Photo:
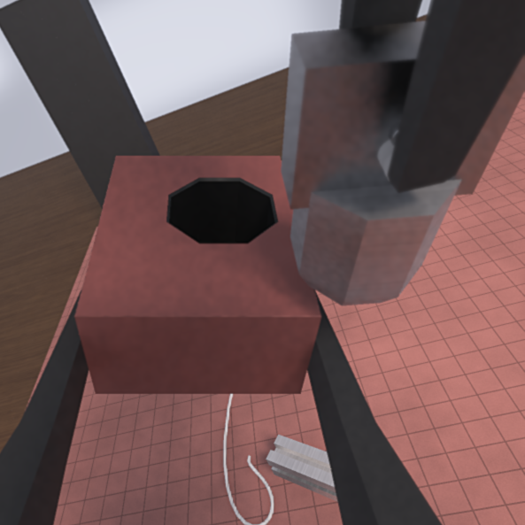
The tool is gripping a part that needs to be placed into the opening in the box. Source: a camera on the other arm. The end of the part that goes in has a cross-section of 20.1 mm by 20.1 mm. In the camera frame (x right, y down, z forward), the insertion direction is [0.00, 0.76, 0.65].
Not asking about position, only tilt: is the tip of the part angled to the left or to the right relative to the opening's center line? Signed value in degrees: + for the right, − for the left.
+2
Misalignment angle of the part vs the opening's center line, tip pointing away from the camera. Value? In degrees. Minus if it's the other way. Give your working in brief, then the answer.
If it were straight, the part would be seen about 48° from end-on
It's seen about 39° from end-on
Its rear end leans 48 - 39 = 9° nearer to the camera, so its tip points further from the camera
Final answer: +9
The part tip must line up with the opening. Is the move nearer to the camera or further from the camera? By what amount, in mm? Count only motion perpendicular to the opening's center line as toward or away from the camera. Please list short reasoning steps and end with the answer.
Tip at (349, 267), opening at (221, 207)
Gap along the axis ≈ 5.1 mm
Pushed straight in, it lands at (343, 286)
Its miss has a component of 60.2 px nearer to the camera
Scale that way ≈ 3.21 px/mm
Offset = 60.2 / 3.21 = 18.8 mm
Final answer: further, 18.8 mm
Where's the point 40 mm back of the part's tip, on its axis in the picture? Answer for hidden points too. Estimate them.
(408, 51)
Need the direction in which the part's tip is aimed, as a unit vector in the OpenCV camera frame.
[0.07, 0.66, 0.75]
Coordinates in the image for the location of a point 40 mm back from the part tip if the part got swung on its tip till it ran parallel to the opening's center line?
(418, 32)
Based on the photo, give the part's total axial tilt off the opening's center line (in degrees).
9 deg
